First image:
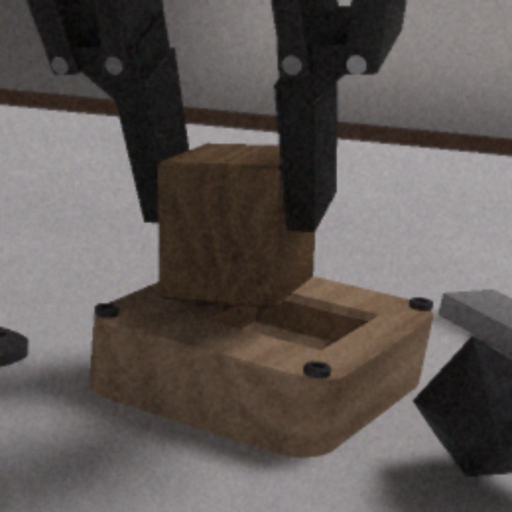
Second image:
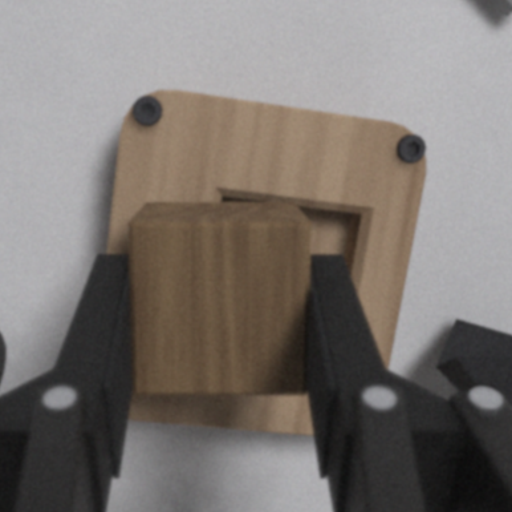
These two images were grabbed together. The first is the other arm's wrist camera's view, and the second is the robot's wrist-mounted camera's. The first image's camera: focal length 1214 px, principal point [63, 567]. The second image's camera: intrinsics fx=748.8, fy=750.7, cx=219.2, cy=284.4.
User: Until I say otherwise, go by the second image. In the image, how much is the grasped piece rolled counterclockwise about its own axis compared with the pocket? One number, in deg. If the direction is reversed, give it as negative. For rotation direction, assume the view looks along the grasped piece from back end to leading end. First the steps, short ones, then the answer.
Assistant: Across its leading end, its midline runs from [152, 273] to [287, 273]
Matched to the pocket, that would run from [152, 264] to [286, 282]
So it's rolled about 8° counterclockwise
Answer: 8

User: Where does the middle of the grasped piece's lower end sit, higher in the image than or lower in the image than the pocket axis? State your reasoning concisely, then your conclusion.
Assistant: Leading end at [219, 273], pocket at [283, 277]
Gap along the axis ≈ 3.6 mm
Pushed straight in, it lands at [217, 270]
Its miss has a component of 8.8 px toward the top of the picture
Scale that way ≈ 4.13 px/mm
Offset = 8.8 / 4.13 = 2.1 mm
Answer: higher

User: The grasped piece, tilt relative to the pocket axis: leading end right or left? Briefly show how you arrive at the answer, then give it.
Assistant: Leading end at [219, 273]
30 mm back along its center line: [219, 304]
If it were straight, that would be at [237, 304]
The difference has a component of 17.9 px left
At about 5.16 px/mm, that's 17.9 / 5.16 = 3.5 mm
Its back end leans asin(3.5 / 30) = 7° that way, so its leading end points right
Answer: right

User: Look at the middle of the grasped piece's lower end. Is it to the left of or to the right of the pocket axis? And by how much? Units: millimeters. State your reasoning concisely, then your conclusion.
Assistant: Leading end at [219, 273], pocket at [283, 277]
Gap along the axis ≈ 3.6 mm
Pushed straight in, it lands at [217, 270]
Its miss has a component of 65.5 px left
Scale that way ≈ 4.16 px/mm
Offset = 65.5 / 4.16 = 15.7 mm
Answer: left, 15.7 mm
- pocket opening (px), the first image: [287, 315]
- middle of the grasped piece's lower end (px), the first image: [237, 289]
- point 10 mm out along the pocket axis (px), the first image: [292, 279]
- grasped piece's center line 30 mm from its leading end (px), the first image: [239, 177]
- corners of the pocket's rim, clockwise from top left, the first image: [201, 315], [260, 287], [370, 314], [317, 346]
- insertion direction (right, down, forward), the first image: [-0.05, 0.86, 0.51]
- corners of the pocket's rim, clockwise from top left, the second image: [222, 196], [364, 215], [340, 352], [202, 338]
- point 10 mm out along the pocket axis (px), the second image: [292, 286]
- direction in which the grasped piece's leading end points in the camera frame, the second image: [0.00, -0.21, 0.98]
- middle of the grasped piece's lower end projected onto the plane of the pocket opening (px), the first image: [235, 301]

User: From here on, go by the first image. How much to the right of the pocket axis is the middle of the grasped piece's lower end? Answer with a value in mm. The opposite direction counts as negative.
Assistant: -14.4
